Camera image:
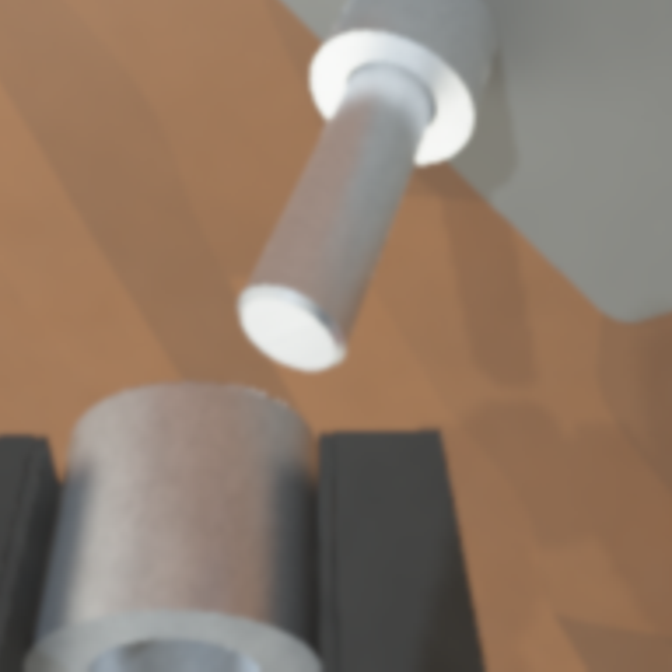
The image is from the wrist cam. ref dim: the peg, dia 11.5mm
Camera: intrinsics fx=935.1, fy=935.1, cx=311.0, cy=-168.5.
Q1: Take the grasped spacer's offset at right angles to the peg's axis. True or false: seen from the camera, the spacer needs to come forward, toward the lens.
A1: False

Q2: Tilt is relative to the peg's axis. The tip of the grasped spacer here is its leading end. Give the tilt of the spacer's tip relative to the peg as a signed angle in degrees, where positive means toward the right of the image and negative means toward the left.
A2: -21°

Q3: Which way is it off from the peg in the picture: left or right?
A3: Left

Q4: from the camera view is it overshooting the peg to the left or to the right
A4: to the left
